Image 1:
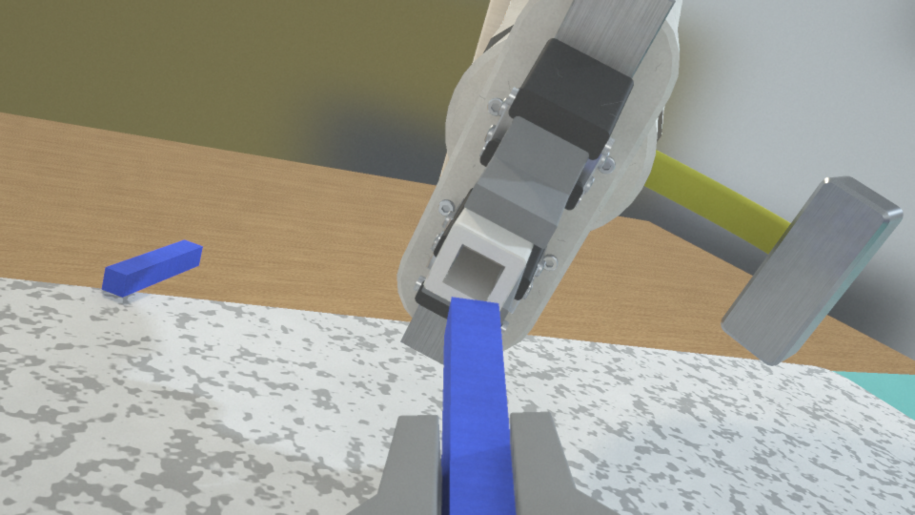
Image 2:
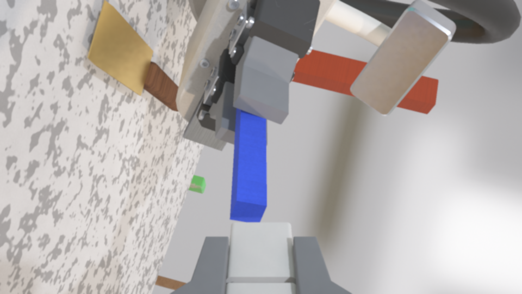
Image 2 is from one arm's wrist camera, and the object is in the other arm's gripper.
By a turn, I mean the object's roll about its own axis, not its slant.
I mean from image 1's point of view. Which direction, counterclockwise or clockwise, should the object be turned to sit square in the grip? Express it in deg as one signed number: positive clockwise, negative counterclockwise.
-11

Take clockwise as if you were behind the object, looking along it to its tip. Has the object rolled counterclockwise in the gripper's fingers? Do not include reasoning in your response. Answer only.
No

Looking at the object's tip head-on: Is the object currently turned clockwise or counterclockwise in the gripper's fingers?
Counterclockwise

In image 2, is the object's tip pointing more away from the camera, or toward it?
Toward

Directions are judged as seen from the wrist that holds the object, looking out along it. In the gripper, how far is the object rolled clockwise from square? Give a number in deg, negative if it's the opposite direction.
11
